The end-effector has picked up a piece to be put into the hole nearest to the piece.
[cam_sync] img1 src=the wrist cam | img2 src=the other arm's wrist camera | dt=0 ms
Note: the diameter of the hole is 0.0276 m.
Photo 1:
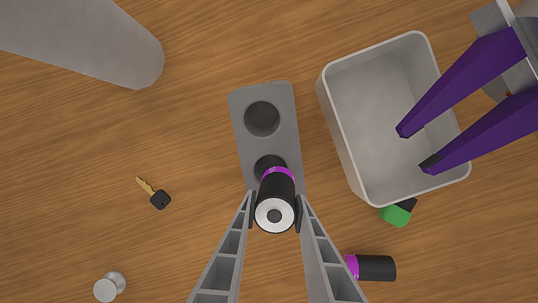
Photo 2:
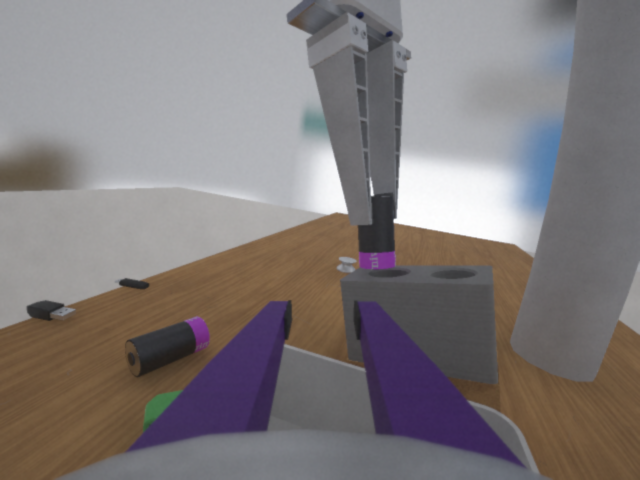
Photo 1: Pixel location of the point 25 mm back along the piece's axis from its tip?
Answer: (276, 196)

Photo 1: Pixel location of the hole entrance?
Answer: (270, 171)

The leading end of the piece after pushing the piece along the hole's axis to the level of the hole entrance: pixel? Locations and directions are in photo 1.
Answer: (278, 178)

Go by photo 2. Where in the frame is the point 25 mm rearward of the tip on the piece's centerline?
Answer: (375, 232)

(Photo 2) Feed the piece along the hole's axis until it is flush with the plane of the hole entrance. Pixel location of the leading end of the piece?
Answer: (377, 273)

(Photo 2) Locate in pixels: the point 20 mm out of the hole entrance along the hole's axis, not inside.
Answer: (386, 245)

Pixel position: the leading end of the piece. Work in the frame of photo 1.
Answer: (278, 181)

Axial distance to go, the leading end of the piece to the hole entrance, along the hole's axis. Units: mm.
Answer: 5.4 mm

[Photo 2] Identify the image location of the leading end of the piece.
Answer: (377, 266)

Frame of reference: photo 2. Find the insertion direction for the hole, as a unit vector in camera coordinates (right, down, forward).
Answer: [0.11, 0.99, 0.11]

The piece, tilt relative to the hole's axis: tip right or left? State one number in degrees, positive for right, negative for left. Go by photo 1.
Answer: 3.9

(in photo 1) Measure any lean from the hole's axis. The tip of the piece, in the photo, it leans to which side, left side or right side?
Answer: right

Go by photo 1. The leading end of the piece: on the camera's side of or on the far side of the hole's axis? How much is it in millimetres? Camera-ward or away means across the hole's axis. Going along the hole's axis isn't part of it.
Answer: 6.3 mm to the far side

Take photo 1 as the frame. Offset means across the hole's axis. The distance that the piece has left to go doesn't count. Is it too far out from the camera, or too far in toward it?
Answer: Too far out from the camera, 6.3 mm.

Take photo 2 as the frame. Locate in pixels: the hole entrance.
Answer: (389, 272)
